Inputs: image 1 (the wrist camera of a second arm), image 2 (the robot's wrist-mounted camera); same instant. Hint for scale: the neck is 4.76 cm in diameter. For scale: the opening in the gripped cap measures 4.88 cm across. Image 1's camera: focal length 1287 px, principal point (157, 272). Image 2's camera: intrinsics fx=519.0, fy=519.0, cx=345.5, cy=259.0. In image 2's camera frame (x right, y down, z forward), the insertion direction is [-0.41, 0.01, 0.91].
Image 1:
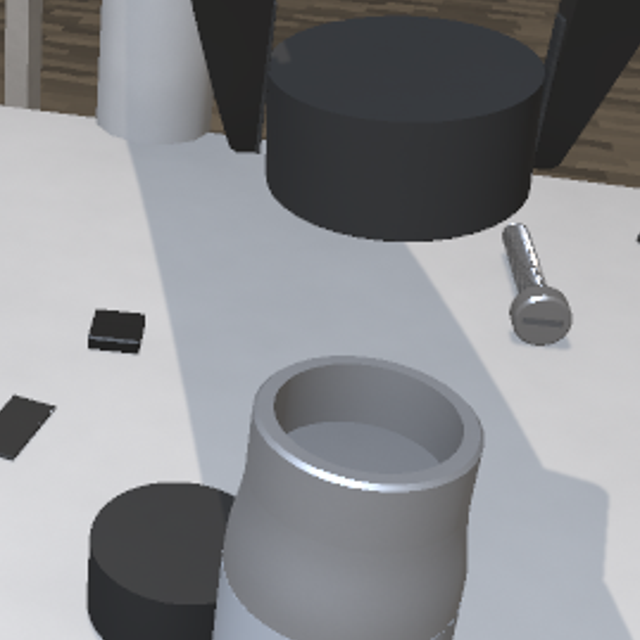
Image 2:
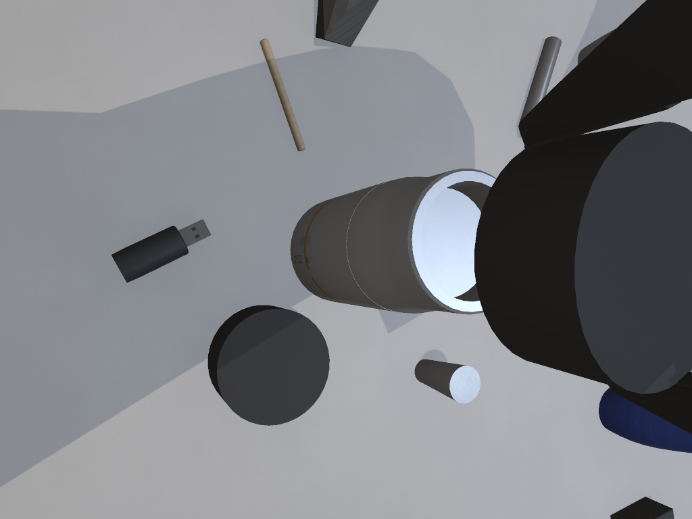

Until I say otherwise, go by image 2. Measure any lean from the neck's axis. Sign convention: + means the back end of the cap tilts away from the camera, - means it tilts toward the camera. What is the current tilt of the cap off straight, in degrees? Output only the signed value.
+5

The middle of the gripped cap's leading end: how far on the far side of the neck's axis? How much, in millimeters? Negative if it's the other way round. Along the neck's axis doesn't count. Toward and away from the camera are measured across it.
-13

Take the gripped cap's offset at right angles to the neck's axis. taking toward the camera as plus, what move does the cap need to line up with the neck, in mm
-13 mm

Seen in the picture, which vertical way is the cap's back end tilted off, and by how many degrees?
Down, 4°

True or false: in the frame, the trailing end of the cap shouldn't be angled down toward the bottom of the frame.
True

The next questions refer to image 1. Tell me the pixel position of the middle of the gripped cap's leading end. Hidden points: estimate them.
(396, 177)

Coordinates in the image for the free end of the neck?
(368, 415)

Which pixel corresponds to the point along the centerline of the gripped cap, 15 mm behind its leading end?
(400, 108)

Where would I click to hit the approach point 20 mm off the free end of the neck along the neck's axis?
(382, 332)

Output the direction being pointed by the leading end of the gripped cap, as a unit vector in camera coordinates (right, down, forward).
[0.04, 0.85, 0.53]

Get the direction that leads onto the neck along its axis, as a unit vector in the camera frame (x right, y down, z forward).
[-0.06, 0.87, 0.48]

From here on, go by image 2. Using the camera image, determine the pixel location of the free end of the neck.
(472, 241)

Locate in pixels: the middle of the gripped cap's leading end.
(557, 253)

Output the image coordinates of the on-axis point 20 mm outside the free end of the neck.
(516, 238)

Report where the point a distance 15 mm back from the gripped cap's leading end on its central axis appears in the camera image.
(619, 256)

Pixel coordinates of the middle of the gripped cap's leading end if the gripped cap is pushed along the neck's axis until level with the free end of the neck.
(439, 256)

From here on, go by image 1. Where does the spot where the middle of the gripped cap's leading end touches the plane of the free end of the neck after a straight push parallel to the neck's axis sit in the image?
(362, 378)

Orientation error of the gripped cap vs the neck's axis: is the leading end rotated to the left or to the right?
right

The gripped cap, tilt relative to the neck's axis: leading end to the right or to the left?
right
